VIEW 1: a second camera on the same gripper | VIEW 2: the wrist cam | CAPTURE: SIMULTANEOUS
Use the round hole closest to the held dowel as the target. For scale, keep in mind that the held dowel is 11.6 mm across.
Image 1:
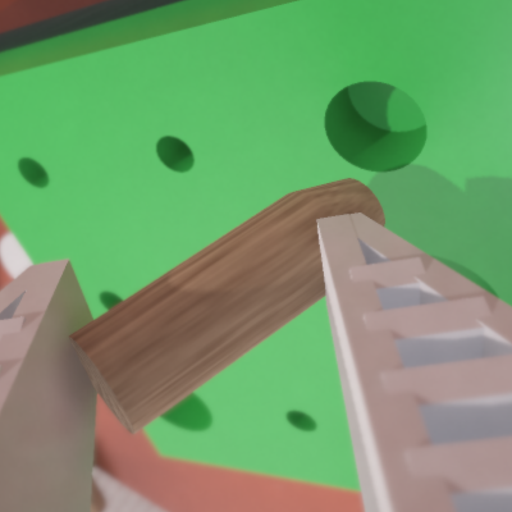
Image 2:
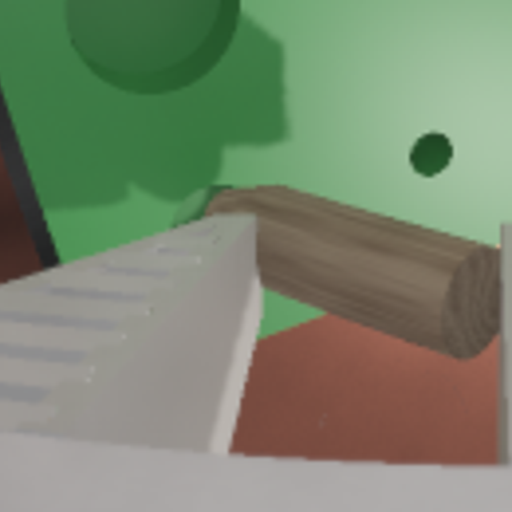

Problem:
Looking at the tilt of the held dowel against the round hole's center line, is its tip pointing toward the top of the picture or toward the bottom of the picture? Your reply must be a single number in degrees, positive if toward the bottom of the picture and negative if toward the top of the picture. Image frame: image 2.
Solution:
1

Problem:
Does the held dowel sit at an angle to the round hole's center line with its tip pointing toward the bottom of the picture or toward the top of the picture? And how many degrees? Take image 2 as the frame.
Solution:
1° down

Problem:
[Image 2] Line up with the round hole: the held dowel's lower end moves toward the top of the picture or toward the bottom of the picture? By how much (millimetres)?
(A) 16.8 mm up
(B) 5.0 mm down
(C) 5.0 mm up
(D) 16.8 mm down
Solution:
B

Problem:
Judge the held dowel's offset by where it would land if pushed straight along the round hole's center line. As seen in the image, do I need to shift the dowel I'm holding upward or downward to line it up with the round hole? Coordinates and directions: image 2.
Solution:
downward

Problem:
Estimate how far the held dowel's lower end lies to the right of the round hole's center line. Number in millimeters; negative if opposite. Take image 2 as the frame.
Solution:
-0.6

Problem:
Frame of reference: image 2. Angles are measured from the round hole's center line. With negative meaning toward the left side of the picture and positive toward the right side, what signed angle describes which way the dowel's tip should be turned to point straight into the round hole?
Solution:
+28°

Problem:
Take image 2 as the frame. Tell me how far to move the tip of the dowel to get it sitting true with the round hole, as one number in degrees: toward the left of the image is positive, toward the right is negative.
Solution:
-28°
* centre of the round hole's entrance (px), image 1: (374, 128)
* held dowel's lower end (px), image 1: (360, 206)
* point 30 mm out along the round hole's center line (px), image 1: (281, 303)
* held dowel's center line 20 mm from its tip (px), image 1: (223, 300)
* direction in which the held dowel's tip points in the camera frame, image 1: [0.79, -0.53, 0.31]
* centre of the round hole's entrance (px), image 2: (218, 231)
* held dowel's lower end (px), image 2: (226, 220)
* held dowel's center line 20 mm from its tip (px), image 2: (356, 264)
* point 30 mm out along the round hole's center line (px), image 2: (289, 342)
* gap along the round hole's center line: 8.5 mm
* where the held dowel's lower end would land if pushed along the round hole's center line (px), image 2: (210, 194)
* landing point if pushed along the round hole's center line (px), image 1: (381, 165)
